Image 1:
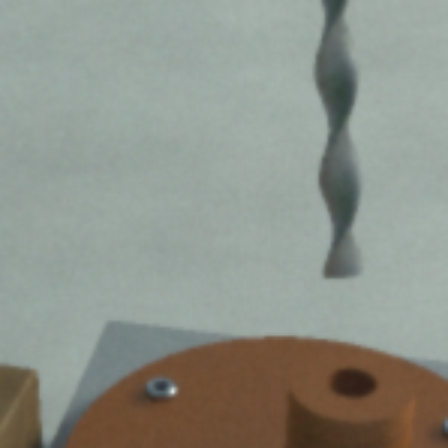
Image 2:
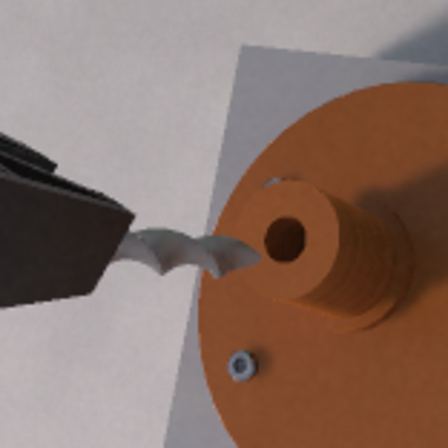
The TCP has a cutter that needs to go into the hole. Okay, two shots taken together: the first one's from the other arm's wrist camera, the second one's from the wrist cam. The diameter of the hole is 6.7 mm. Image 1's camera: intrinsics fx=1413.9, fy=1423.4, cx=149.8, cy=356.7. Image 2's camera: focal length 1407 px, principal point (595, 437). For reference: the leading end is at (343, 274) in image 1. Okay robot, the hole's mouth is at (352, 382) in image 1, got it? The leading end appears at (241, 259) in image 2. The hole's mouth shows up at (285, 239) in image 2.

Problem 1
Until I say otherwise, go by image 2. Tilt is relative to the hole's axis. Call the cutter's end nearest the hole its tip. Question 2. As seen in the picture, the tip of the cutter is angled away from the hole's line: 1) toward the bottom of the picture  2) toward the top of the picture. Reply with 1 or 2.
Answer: 2
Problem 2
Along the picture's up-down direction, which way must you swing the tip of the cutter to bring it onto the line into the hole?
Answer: Downward
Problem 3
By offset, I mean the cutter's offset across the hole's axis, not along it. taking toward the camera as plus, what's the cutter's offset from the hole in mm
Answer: +3.5 mm
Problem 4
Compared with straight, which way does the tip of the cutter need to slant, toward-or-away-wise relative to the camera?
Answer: Toward the camera
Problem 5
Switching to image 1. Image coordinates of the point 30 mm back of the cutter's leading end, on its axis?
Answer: (335, 49)
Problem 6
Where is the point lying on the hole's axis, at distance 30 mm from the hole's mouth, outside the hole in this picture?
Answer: (369, 184)
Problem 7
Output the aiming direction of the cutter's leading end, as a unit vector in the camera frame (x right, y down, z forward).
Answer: [0.09, 0.89, 0.45]
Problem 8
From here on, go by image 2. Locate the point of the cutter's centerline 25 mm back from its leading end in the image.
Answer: (139, 250)
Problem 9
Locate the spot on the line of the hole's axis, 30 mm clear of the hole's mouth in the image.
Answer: (156, 191)
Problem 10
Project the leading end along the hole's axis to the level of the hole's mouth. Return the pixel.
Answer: (295, 277)
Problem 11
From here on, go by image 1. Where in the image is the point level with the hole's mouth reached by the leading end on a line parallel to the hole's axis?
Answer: (336, 359)
